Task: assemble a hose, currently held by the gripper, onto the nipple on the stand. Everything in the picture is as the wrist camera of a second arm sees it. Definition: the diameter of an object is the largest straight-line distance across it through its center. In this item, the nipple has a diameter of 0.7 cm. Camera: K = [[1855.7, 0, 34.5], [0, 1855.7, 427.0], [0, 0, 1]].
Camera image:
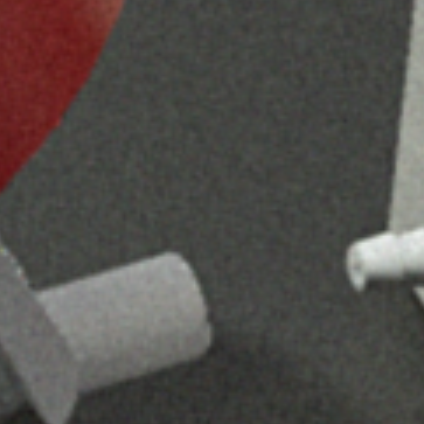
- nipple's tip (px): (356, 267)
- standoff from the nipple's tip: 20 mm
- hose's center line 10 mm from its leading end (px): (108, 328)
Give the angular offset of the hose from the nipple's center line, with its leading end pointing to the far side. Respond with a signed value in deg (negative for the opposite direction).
2
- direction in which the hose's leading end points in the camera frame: [0.94, -0.29, 0.19]
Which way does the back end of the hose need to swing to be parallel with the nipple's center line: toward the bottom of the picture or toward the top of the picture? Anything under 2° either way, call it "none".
up
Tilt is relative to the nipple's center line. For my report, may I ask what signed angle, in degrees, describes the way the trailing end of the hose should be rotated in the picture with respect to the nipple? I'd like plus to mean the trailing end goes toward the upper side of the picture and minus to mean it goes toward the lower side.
+9°
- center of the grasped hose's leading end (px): (187, 304)
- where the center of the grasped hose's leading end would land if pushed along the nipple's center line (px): (348, 281)
